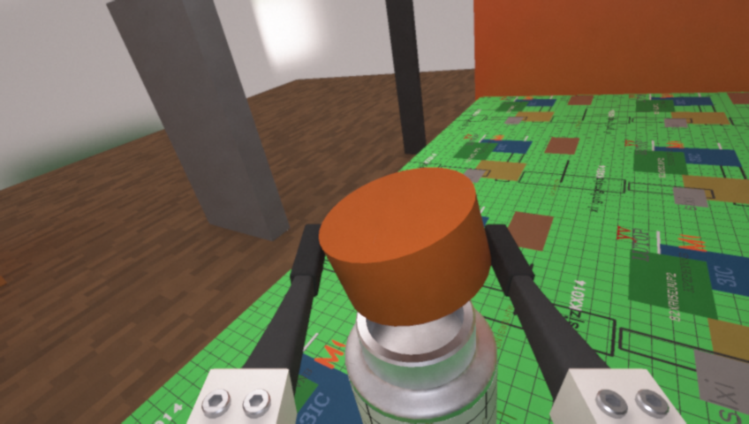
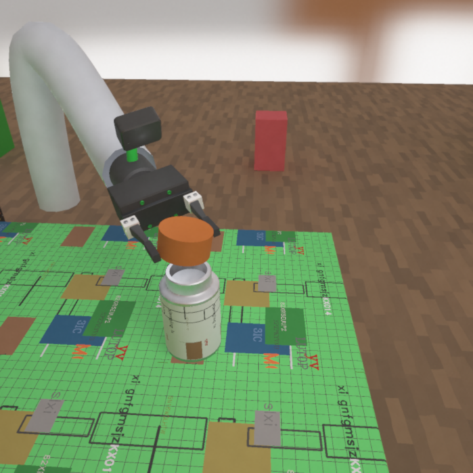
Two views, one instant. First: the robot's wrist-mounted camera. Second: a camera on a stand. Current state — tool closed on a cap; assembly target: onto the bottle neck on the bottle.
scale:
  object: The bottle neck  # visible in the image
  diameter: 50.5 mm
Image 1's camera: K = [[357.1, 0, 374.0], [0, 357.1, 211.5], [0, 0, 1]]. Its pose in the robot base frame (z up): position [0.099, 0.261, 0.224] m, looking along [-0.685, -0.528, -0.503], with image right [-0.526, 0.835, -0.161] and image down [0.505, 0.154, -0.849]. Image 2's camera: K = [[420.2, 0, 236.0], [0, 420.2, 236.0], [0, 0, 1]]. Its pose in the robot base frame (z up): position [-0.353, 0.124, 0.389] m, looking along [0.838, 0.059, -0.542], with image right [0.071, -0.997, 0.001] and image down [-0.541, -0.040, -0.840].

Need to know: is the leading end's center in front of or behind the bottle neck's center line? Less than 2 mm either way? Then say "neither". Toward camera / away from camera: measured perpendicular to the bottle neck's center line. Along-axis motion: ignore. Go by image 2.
neither
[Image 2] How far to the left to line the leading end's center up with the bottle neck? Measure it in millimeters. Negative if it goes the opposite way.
-3.4
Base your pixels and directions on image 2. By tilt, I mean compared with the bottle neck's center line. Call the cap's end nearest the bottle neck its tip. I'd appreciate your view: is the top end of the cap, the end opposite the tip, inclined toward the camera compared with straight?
No
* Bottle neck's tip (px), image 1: x=413, y=312
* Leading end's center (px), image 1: x=415, y=267
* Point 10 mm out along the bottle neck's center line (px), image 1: x=411, y=295
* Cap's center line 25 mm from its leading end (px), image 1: x=396, y=215
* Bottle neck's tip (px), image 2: x=188, y=270
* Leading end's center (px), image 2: x=183, y=252
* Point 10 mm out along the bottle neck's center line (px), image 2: x=187, y=262
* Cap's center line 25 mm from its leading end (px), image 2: x=186, y=231
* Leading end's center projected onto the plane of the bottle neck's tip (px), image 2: x=185, y=270
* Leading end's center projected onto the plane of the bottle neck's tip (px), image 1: x=421, y=312
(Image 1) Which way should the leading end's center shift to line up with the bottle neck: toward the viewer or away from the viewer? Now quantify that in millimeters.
Away, 0.7 mm
